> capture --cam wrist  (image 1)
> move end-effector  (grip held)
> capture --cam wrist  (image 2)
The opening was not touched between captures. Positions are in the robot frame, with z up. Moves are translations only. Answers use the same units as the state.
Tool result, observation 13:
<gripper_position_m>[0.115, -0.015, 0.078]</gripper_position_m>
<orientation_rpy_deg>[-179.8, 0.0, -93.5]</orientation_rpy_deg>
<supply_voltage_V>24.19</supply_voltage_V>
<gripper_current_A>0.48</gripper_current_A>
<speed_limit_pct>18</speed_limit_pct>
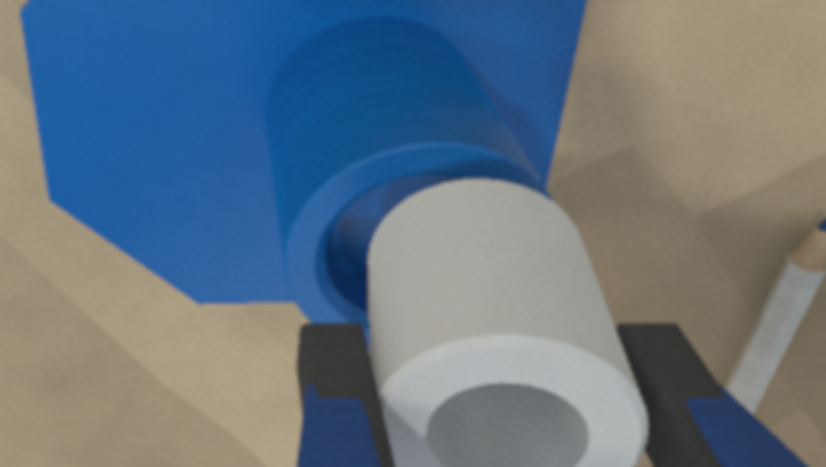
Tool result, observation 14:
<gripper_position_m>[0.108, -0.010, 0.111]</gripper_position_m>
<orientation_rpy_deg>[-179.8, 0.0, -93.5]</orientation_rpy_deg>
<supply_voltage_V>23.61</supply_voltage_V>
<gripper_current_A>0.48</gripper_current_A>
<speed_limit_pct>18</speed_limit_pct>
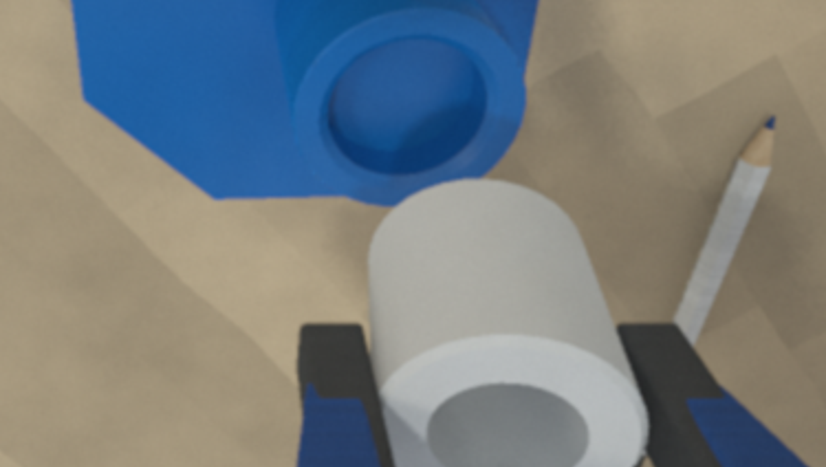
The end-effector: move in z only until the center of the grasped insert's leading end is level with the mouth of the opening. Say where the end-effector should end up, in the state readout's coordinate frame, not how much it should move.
[0.108, -0.010, 0.068]
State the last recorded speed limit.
18%
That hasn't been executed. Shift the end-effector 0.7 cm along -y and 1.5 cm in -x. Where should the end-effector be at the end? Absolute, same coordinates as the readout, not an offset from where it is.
[0.093, -0.017, 0.111]
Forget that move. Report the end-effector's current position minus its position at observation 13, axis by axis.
[-0.007, 0.005, 0.033]
